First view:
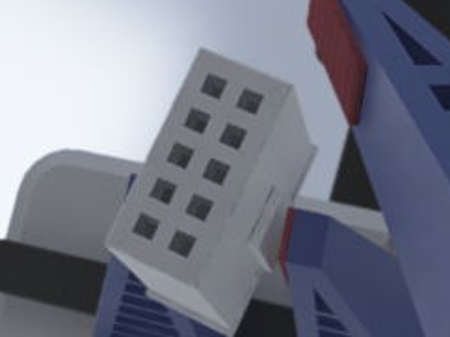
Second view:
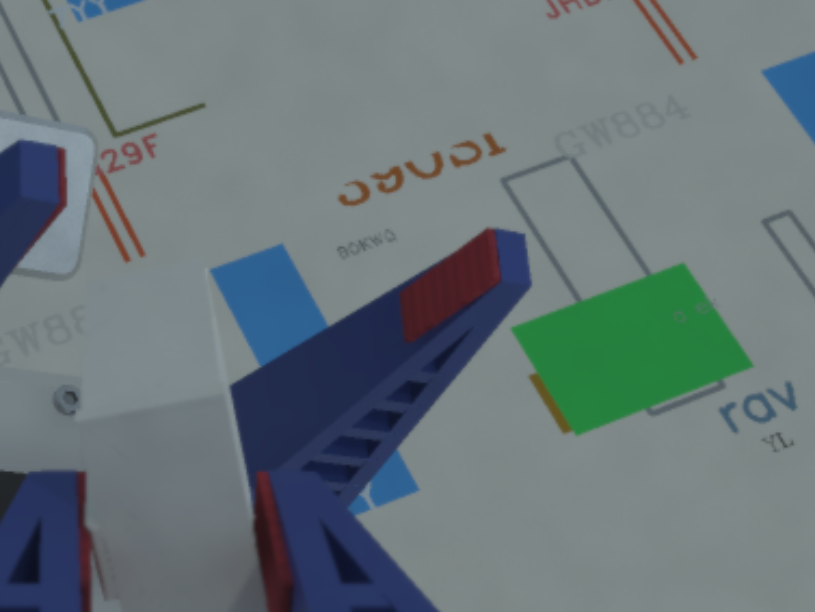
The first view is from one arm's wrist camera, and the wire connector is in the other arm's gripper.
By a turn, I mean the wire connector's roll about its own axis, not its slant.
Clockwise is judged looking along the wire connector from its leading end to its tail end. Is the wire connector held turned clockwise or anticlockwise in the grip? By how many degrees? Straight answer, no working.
clockwise, 12.9°
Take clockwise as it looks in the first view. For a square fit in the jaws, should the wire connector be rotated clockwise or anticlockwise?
anticlockwise
